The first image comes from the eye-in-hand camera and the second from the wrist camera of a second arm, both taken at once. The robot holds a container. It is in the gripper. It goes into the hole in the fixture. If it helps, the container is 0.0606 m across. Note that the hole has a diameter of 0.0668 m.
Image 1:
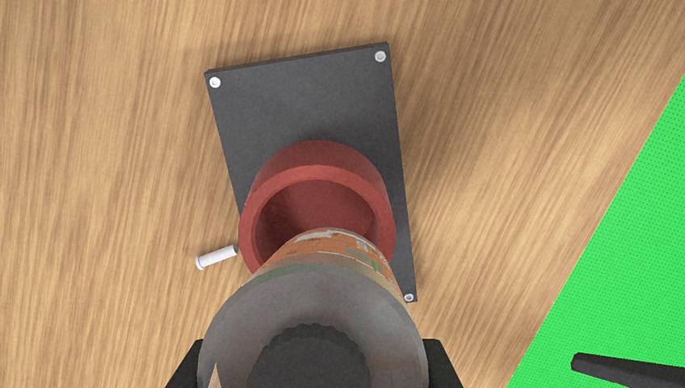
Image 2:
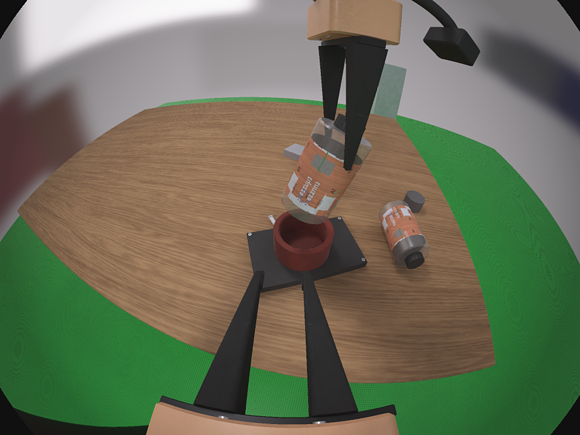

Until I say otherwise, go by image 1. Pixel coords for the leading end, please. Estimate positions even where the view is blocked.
(329, 293)
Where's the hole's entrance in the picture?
(317, 239)
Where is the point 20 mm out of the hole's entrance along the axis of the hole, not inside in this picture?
(316, 257)
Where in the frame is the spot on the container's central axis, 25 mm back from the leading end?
(326, 306)
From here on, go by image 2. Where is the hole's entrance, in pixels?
(303, 229)
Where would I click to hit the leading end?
(304, 207)
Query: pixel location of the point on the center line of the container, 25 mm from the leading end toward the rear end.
(313, 190)
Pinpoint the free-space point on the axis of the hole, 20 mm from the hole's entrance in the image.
(304, 218)
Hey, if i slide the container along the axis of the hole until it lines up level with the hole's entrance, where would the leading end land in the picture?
(301, 232)
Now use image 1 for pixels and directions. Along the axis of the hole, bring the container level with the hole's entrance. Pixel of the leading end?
(329, 244)
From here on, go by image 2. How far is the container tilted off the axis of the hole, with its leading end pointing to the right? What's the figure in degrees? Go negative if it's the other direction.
-20
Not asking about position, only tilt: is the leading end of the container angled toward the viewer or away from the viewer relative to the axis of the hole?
Toward
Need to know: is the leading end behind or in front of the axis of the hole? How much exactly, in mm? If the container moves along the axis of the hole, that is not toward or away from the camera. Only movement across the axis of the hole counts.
7 mm in front
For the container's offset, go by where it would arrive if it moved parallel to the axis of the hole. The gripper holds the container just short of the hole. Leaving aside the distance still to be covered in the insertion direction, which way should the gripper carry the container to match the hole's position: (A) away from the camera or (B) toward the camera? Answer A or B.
A
